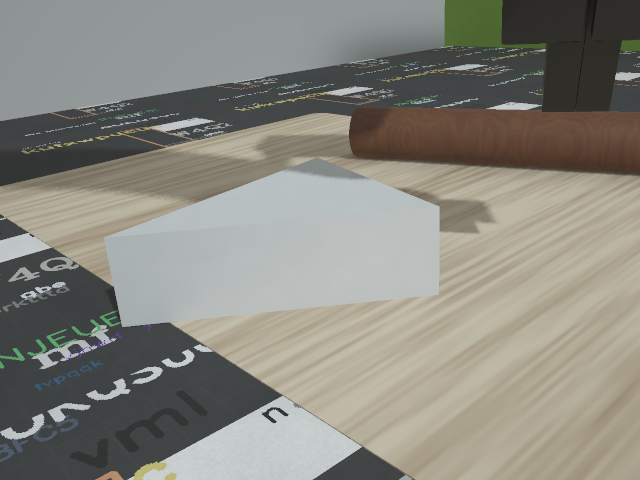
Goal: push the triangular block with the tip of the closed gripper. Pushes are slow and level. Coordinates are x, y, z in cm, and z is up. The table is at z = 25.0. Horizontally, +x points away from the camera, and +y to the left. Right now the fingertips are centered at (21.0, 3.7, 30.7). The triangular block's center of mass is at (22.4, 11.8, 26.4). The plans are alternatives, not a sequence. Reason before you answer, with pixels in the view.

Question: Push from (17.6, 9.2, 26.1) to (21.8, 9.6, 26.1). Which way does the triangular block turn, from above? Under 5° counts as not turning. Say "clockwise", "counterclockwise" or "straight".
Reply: Center of mass: (295, 237)
Path: (391, 310) to (365, 249)
Looking along the push, its line passes 2.2 cm right of the center of mass.
Pushing on the right turns it counterclockwise.
Answer: counterclockwise

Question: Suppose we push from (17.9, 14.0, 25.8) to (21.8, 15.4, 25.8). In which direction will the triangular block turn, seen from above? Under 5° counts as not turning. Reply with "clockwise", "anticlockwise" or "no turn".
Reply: Center of mass: (295, 237)
Path: (208, 324) to (185, 267)
Looking along the push, its line passes 3.6 cm left of the center of mass.
Pushing on the left turns it clockwise.
Answer: clockwise

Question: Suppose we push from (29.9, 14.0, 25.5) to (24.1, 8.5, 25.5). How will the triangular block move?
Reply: Center of mass: (295, 237)
Path: (254, 196) to (393, 236)
Looking along the push, its line passes 3.6 cm left of the center of mass.
Pushing on the left turns it clockwise.
Answer: It slides, and turns clockwise by about 65° (seen from above).
